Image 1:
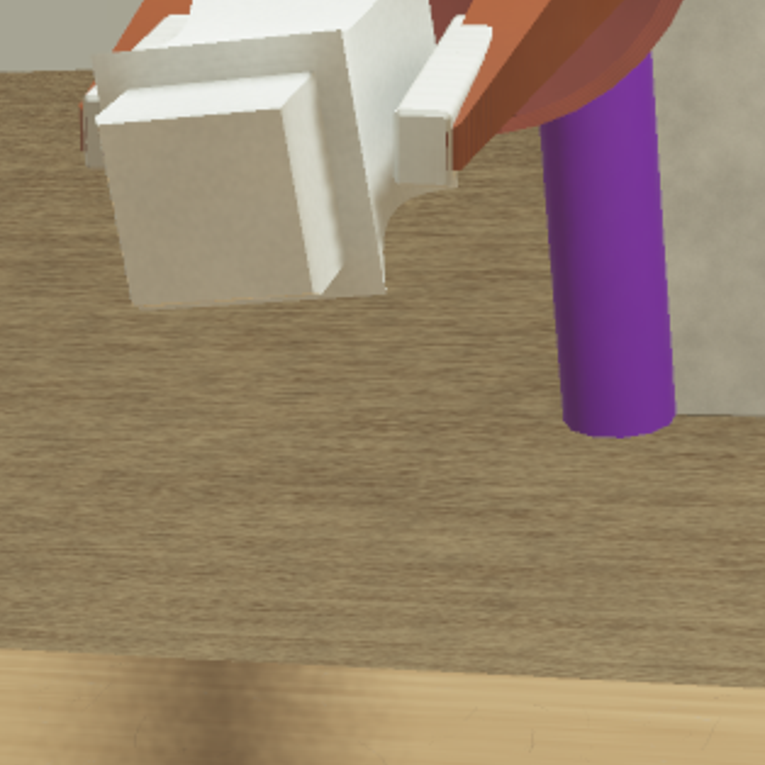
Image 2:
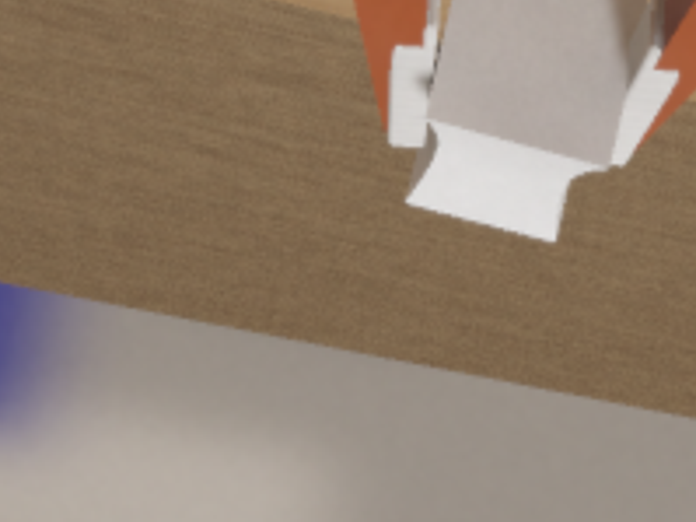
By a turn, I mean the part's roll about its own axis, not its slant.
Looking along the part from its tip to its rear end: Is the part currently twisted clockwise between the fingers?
no
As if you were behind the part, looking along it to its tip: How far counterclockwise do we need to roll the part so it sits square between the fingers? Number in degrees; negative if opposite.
9
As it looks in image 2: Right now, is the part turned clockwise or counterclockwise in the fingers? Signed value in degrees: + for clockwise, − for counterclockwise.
9
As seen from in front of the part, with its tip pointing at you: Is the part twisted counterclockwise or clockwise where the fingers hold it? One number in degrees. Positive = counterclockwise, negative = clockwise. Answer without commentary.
9
